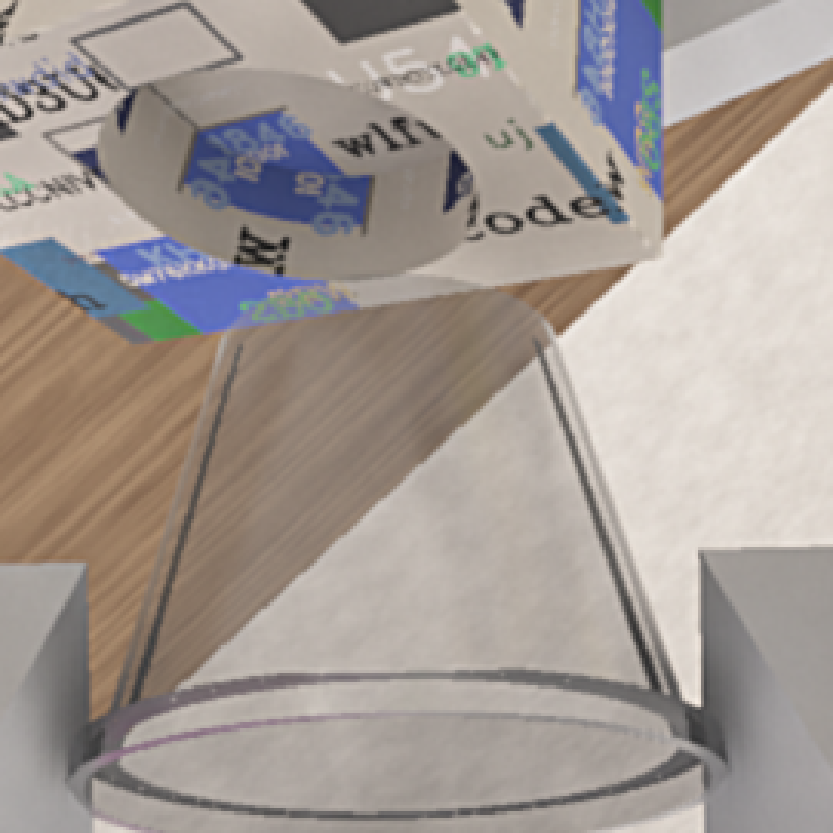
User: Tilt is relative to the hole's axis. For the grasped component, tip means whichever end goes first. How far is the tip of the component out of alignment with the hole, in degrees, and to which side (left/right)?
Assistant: 8 degrees, left
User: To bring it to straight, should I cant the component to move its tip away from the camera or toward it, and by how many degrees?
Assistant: Tip toward the camera, 3°
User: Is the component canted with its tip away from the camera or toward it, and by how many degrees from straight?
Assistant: Tip away from the camera, 3°
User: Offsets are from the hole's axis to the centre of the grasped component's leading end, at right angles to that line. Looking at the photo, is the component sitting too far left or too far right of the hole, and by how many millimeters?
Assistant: Too far right, 9.9 mm
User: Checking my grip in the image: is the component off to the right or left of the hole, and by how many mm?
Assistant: Right, 9.9 mm
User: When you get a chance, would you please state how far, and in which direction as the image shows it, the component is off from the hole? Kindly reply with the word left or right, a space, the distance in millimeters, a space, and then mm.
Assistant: right 9.9 mm
